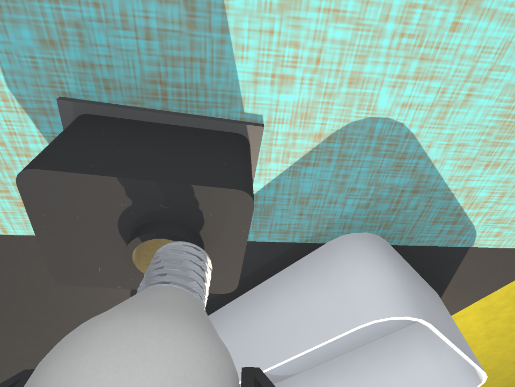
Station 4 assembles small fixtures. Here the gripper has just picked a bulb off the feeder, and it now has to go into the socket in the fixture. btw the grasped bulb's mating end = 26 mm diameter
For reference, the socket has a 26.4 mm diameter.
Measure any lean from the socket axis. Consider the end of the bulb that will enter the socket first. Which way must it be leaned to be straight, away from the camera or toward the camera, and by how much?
Toward the camera, 8°
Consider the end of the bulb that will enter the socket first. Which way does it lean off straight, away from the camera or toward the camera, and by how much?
Away from the camera, 8°
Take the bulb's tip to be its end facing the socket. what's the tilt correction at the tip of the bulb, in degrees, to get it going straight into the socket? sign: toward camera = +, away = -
+8°
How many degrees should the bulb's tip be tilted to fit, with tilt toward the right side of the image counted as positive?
-5°
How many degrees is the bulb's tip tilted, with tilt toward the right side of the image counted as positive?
5°
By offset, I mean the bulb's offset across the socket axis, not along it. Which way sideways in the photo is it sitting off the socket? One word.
right
